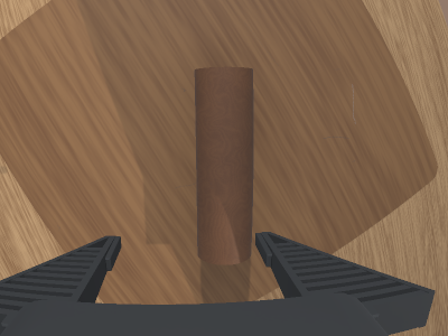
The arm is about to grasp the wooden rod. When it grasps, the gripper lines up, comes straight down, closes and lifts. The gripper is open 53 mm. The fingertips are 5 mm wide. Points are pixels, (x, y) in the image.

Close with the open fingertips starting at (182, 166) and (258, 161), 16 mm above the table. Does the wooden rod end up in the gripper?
Yes
